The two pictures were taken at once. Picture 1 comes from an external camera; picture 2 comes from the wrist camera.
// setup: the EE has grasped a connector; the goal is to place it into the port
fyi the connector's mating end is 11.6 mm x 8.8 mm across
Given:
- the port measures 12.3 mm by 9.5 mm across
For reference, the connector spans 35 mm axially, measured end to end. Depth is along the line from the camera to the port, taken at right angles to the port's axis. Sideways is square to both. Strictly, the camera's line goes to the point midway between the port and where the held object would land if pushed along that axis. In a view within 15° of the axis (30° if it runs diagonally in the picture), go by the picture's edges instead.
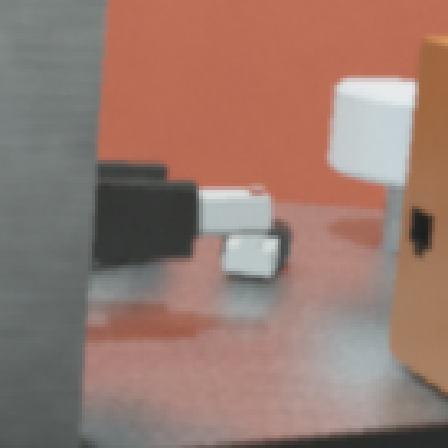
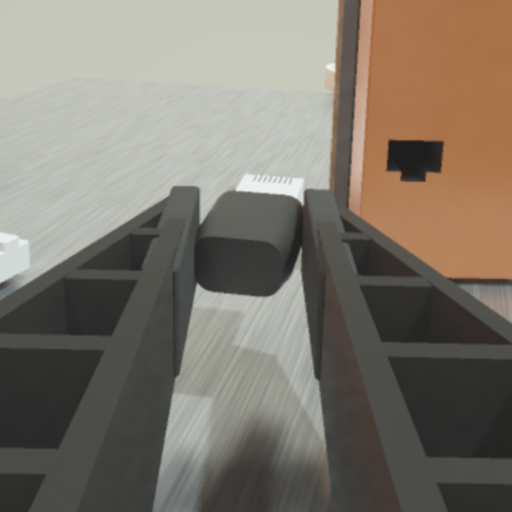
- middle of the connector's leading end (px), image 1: (267, 208)
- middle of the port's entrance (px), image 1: (421, 228)
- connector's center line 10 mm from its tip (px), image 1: (220, 209)
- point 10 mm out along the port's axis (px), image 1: (375, 227)
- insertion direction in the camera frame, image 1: [0.94, -0.02, 0.35]
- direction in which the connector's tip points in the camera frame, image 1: [0.99, -0.03, 0.15]
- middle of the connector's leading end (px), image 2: (274, 192)
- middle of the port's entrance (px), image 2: (414, 156)
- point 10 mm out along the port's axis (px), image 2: (423, 167)
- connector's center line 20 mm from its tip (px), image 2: (254, 231)
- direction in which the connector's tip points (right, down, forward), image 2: [0.19, -0.36, 0.91]
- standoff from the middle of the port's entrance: 22.5 mm
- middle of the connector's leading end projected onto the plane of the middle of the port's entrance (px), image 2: (272, 164)
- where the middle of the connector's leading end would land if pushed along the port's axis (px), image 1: (365, 212)
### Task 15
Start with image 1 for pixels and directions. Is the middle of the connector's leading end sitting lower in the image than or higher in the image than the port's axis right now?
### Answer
higher
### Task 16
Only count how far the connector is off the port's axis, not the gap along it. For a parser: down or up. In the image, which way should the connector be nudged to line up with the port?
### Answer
down
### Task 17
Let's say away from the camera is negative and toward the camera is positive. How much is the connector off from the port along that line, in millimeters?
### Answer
-31.6 mm
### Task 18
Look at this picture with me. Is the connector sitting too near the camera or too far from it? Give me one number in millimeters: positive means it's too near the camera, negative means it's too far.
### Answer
-31.6 mm
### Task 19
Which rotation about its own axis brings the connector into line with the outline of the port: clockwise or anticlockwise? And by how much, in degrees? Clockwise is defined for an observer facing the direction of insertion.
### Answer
0°
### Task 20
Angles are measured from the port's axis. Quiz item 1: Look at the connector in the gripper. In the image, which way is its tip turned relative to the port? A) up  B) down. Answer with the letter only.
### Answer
A
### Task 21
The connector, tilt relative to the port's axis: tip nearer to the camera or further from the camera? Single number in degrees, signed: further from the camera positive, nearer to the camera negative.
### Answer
-11
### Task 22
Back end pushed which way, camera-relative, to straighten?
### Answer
Toward the camera.
